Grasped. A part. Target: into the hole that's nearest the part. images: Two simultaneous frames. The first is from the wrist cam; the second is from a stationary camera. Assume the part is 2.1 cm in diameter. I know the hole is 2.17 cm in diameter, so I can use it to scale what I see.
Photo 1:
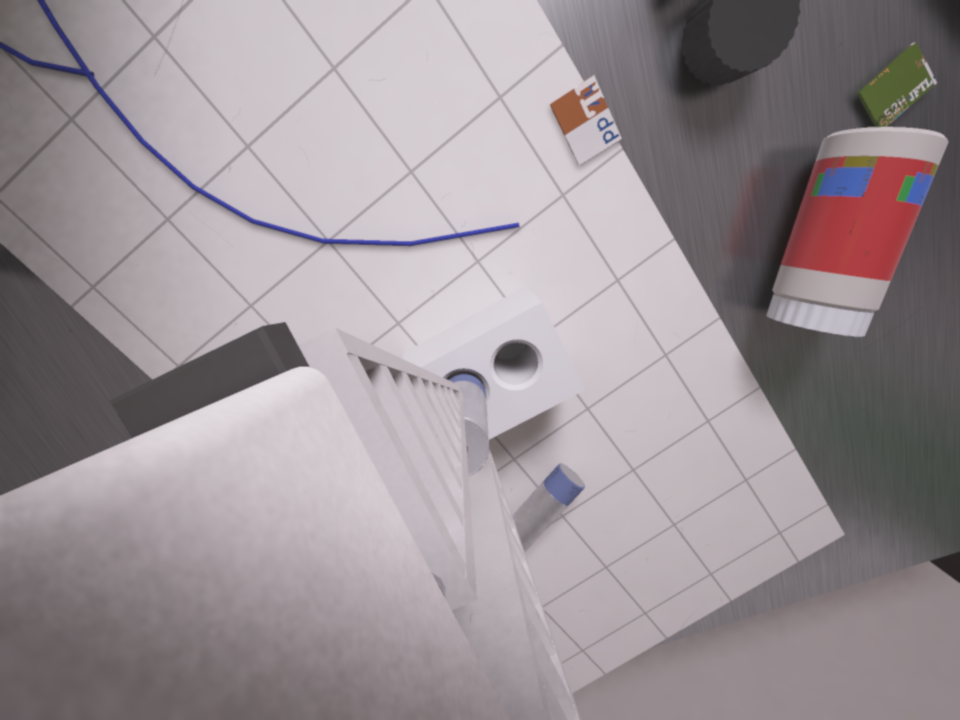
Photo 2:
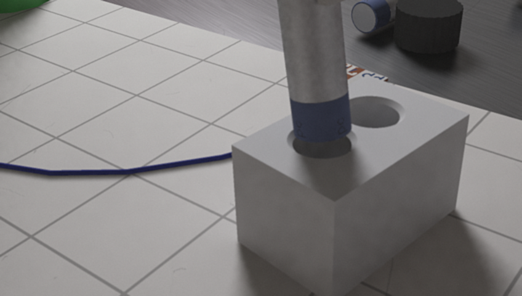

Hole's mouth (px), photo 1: (463, 393)
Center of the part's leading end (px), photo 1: (464, 396)
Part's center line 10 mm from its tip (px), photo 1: (463, 401)
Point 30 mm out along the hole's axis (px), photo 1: (465, 421)
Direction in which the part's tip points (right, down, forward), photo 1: [0.00, -0.16, 0.99]
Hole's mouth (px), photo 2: (322, 139)
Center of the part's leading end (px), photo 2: (322, 131)
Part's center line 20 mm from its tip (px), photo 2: (317, 78)
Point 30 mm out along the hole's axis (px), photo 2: (323, 64)
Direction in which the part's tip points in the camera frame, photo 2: [0.14, 0.91, 0.40]
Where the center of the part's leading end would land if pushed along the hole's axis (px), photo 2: (322, 139)
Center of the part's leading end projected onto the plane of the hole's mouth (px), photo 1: (463, 393)

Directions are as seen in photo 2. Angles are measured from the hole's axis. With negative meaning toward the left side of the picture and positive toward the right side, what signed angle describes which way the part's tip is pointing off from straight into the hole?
+7°

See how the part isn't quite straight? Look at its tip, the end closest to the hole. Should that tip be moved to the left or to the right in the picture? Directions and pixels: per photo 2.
Left

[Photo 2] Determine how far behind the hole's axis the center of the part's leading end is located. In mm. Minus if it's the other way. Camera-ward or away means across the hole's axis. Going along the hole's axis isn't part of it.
0

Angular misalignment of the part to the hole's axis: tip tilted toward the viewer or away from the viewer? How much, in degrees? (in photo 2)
8 degrees toward

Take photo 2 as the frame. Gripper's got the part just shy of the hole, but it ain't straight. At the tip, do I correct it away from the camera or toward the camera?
Away
